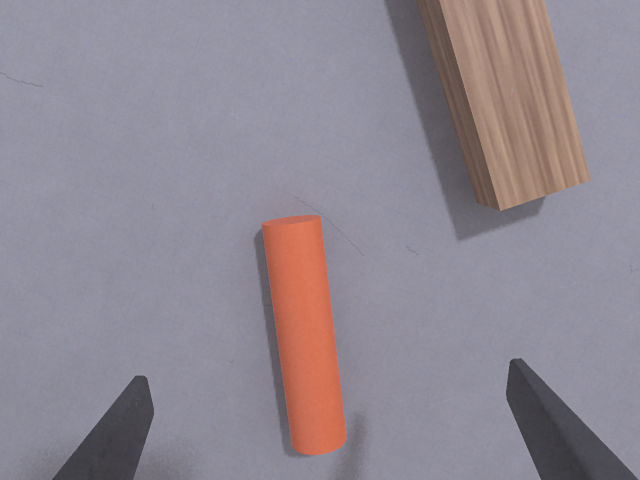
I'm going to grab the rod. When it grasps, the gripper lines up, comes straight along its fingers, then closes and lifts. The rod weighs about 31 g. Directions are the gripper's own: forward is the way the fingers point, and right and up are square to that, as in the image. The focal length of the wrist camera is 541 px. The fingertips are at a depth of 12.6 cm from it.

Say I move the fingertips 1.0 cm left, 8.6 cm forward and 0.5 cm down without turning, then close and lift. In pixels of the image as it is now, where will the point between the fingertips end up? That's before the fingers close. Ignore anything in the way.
[295, 247]

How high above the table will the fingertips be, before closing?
1.0 cm

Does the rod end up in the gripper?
Yes.

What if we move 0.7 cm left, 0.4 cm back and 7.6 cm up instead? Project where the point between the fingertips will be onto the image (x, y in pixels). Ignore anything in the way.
[273, 43]
